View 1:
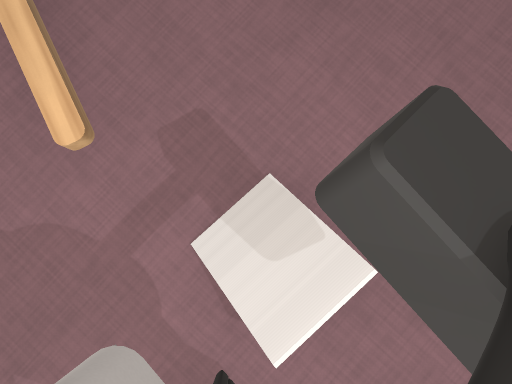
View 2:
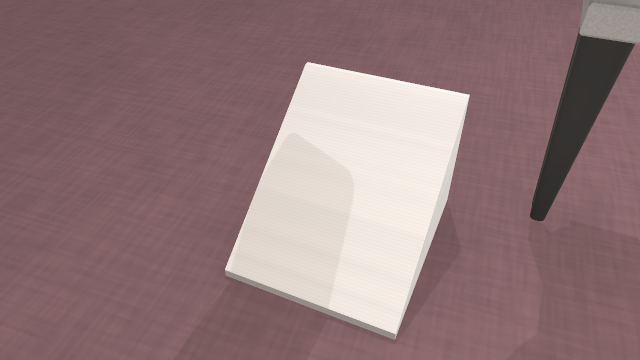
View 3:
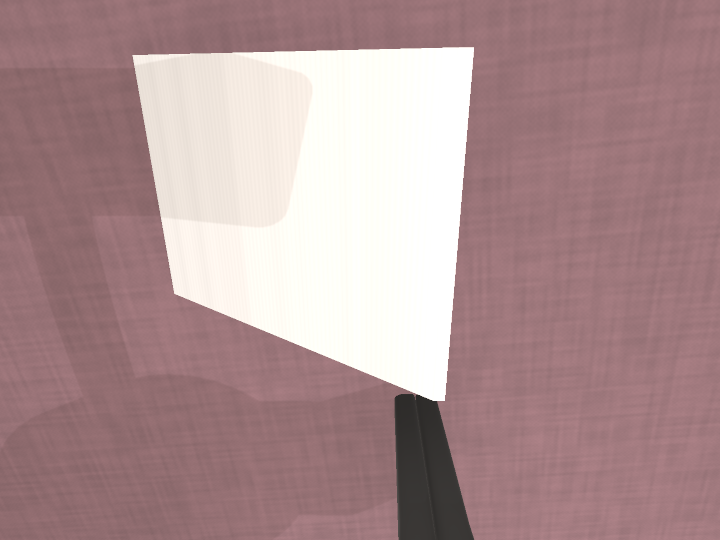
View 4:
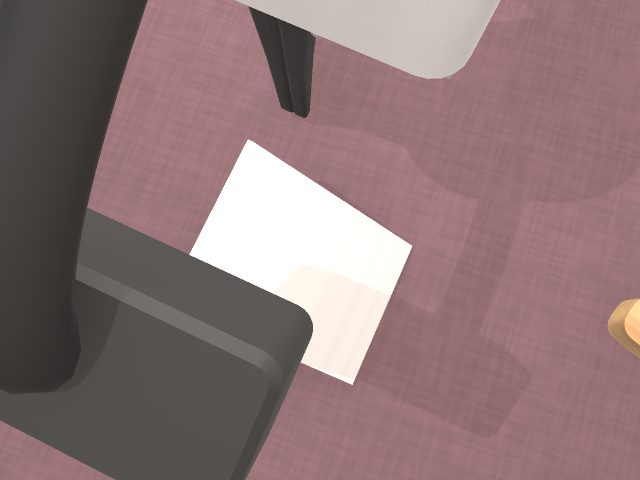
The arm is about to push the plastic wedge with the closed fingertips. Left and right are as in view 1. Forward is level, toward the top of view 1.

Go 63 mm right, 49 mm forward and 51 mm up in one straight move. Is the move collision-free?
No.
